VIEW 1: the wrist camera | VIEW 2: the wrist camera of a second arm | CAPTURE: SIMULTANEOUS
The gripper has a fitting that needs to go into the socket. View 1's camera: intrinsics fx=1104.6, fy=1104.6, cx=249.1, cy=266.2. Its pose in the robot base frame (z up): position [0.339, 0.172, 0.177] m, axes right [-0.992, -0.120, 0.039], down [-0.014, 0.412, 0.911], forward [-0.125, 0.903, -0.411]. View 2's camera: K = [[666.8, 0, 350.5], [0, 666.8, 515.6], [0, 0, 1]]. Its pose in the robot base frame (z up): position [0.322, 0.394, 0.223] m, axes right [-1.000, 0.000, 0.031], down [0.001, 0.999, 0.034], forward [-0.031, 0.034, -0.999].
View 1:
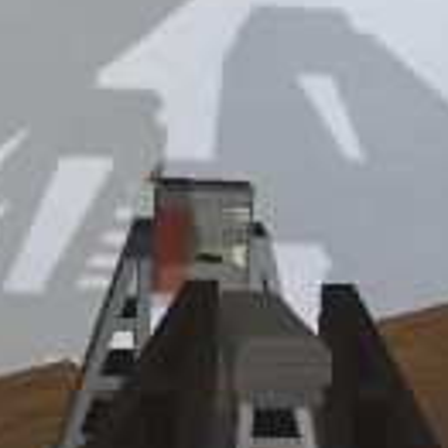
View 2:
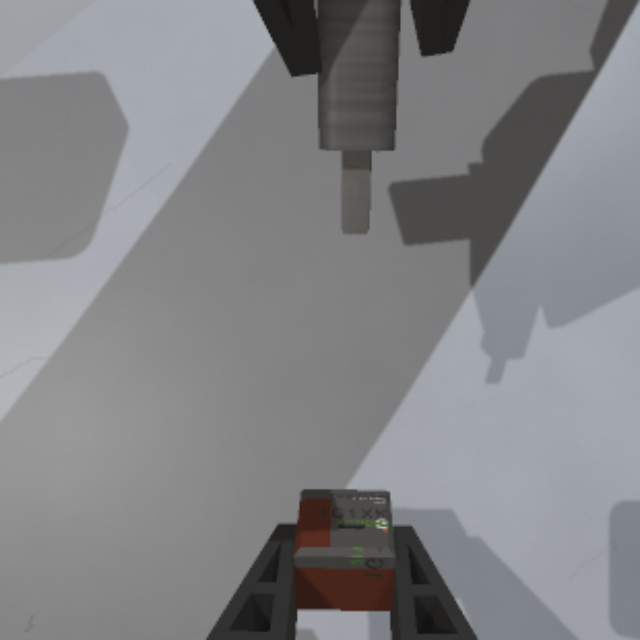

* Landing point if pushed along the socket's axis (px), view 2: [349, 522]
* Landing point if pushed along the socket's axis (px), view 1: [208, 252]
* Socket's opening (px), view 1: [209, 258]
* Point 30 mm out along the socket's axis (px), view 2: [354, 407]

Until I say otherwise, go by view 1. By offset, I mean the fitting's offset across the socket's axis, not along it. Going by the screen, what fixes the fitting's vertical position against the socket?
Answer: Bring it lower

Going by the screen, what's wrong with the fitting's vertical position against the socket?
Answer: It's high

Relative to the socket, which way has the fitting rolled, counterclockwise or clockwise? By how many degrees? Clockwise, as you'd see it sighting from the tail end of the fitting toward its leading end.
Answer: Can't tell exactly from this view: somewhere between 29° clockwise and 8° counterclockwise. I'd look again from closer, or from another side.
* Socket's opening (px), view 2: [351, 526]
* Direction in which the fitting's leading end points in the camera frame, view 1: [-0.12, -0.13, 0.99]
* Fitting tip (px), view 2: [355, 234]
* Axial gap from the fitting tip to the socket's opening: 0.0628 m

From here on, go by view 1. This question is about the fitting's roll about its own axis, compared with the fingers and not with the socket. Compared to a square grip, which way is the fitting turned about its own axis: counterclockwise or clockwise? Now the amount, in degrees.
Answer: Unclear from this view: somewhere between 17° clockwise and 21° counterclockwise. A closer look or another angle would help.

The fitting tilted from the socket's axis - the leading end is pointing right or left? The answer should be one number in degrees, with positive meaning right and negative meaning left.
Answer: 0

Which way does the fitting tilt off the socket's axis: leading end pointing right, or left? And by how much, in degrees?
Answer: 0°
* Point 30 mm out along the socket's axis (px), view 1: [222, 280]
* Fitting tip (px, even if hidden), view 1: [238, 305]
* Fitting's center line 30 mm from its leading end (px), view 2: [358, 21]
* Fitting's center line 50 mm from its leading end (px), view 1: [279, 367]

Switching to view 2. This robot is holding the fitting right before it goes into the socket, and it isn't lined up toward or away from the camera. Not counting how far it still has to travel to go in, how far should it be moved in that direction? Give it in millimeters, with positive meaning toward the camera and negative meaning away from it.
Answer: +1.3 mm

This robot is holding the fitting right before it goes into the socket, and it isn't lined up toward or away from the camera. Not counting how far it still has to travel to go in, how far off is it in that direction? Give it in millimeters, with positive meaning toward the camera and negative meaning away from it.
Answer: -1.3 mm
